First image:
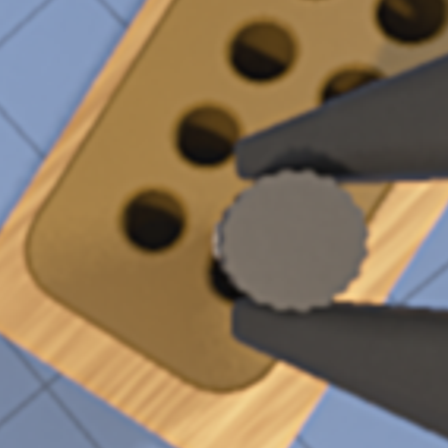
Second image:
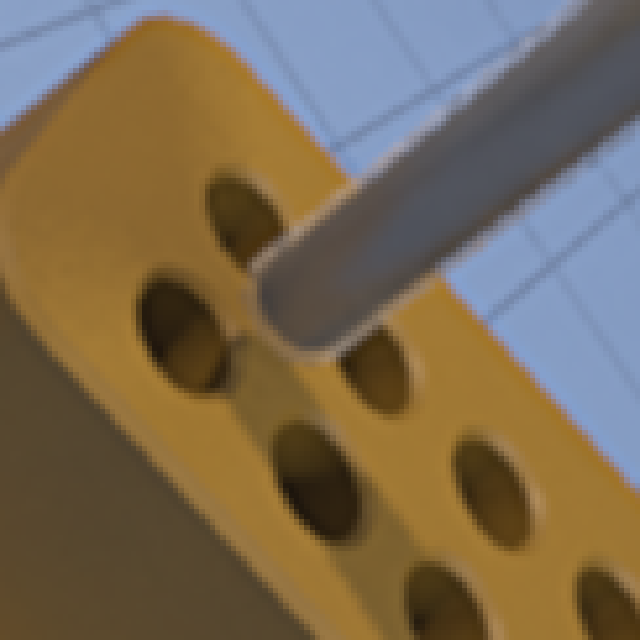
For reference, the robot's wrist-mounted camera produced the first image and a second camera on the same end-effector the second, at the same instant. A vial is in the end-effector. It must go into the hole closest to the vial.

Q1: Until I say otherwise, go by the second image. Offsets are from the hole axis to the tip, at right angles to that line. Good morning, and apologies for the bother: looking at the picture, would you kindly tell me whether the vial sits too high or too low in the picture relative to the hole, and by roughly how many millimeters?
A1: Too low, by 2.9 mm
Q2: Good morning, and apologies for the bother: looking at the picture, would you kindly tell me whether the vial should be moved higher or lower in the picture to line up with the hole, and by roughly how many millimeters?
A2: Higher, by 2.9 mm
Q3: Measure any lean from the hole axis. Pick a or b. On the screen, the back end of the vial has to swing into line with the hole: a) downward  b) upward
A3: a
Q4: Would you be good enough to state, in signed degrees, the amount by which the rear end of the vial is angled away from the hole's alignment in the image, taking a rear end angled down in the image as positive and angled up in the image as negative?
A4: -4°
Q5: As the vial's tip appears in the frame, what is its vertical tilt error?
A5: Tip tilted down
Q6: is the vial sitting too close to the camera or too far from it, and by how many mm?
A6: too far from the camera, 3.3 mm
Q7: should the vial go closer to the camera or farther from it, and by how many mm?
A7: closer to the camera, 3.3 mm
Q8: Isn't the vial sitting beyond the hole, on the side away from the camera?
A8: Yes
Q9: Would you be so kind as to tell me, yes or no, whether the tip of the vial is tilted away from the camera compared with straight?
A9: Yes
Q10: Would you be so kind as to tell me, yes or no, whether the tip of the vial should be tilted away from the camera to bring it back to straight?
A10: No
